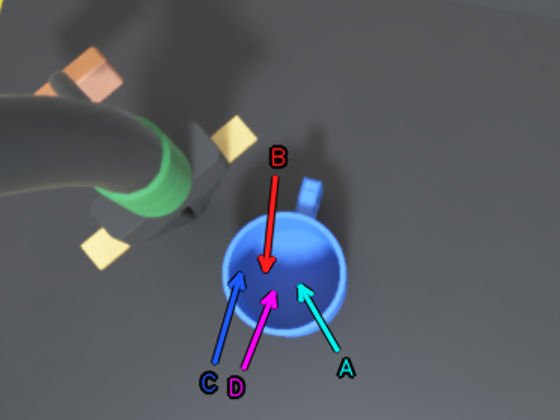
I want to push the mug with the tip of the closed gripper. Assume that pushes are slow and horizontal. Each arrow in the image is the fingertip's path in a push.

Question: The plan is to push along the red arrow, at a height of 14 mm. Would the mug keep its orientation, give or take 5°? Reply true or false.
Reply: false
